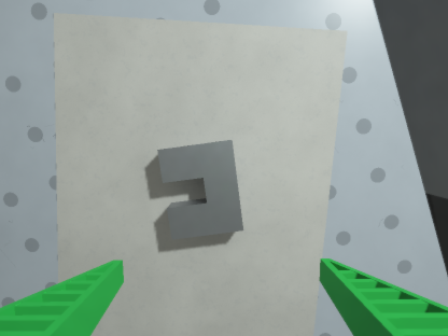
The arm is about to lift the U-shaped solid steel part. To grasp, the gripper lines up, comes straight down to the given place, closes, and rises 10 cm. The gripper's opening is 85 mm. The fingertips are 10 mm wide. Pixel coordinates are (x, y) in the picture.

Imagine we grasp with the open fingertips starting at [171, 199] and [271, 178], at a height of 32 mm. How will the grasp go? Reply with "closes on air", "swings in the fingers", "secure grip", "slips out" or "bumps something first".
closes on air
